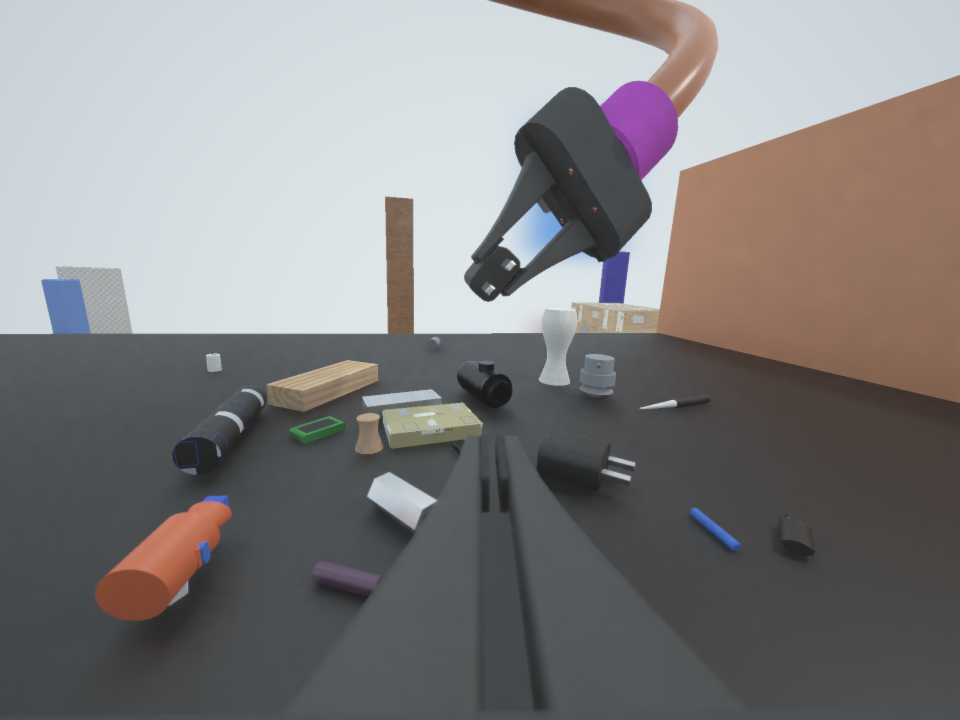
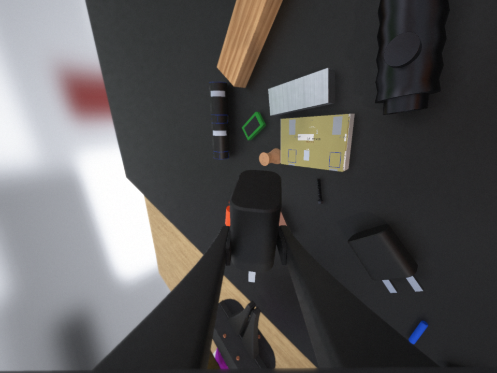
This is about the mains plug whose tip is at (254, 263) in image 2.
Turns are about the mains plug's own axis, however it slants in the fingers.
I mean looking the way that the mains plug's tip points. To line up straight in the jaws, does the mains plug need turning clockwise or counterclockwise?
Counterclockwise

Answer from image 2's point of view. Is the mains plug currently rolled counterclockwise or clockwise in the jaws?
Clockwise
